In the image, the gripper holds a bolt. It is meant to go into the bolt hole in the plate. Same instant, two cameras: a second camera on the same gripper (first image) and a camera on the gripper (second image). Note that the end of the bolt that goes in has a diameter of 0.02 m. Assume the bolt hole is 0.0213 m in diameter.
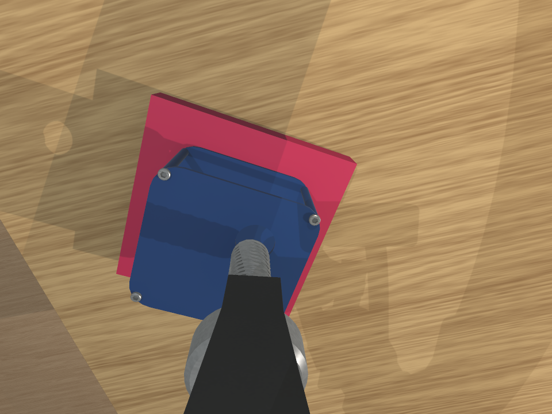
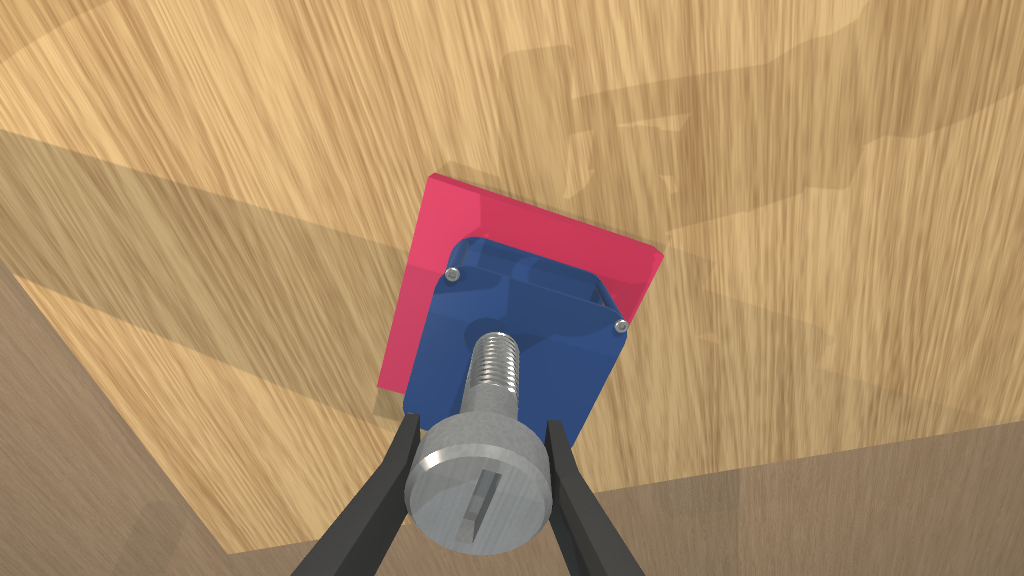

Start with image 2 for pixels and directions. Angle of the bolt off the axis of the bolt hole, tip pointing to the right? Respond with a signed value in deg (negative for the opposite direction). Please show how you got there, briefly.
Tip at (496,351)
50 mm back along its center line: (486,431)
If it were straight, that would be at (491,433)
The difference has a component of 5.1 px to the left
At about 3.16 px/mm, that's 5.1 / 3.16 = 1.6 mm
Its back end leans asin(1.6 / 50) = 2° that way, so its tip points to the right
Final answer: 2

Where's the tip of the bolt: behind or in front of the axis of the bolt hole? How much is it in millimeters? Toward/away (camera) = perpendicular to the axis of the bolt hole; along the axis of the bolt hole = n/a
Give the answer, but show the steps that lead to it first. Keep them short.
Image 2: tip at (496,351), bolt hole at (487,339)
Image 1: tip at (250,255), bolt hole at (255,242)
Let g be the gap along the axis, d the offset away from image 2's camera, and s the offset to the right in image 2
s ≈ 4.4 mm
In image 2 it looks 4.7 mm out along the axis: 0.5 g + 0.87 d - 0.02 s = 4.7
In image 1 it looks -2.3 mm across the axis (right is positive): -1.0 d - 0.04 s = -2.3
Solving: g = 5.9 mm, d = 2.1 mm
Final answer: behind, 2.1 mm

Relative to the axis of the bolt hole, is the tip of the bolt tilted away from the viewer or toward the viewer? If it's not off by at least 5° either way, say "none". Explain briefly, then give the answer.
If it were straight, the bolt would be seen about 31° from end-on
It's seen about 30° from end-on
Its back end leans 31 - 30 = 1° toward the viewer, so its tip points away from the viewer
Final answer: none
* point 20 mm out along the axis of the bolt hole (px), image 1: (254,263)
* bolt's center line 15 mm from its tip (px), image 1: (249,270)
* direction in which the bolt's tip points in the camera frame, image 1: [-0.05, -0.35, 0.94]
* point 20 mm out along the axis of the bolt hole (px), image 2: (484,364)
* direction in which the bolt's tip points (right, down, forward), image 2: [0.04, -0.37, 0.93]
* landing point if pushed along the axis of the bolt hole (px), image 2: (497,343)
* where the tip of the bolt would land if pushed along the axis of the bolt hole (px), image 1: (250,249)
